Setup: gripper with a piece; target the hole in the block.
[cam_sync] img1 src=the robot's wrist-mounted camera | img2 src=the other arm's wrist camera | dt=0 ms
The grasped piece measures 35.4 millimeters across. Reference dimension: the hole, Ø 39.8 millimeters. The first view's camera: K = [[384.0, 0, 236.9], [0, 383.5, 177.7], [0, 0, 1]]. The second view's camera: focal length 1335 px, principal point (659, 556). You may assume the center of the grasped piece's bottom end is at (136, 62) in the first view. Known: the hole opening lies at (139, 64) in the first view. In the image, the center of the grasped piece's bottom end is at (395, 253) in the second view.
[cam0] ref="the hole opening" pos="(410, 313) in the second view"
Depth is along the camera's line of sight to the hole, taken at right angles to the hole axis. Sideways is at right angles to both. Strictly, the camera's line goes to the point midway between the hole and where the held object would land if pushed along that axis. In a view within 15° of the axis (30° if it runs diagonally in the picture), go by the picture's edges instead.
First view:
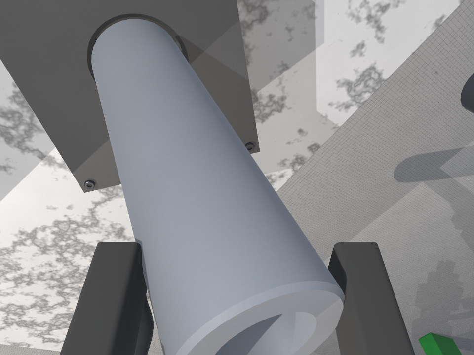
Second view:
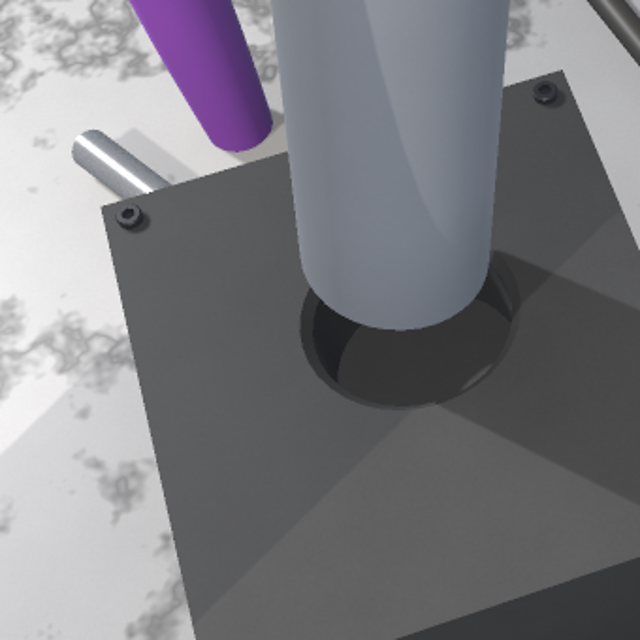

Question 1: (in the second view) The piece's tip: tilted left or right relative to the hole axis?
left
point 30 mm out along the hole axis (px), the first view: (137, 98)
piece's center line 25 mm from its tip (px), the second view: (394, 162)
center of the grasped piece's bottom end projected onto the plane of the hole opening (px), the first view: (137, 51)
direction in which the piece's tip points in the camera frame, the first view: [-0.37, -0.62, 0.69]
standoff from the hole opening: 11.4 mm
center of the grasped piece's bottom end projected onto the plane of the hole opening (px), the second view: (408, 289)

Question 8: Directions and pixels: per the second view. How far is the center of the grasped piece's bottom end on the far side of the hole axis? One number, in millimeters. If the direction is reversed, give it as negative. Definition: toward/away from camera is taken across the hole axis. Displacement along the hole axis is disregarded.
5.8

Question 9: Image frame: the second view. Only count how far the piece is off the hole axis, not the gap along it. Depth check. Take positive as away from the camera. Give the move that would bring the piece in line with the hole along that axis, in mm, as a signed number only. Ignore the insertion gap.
-5.8
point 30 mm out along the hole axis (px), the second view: (374, 216)
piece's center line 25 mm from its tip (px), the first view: (149, 91)
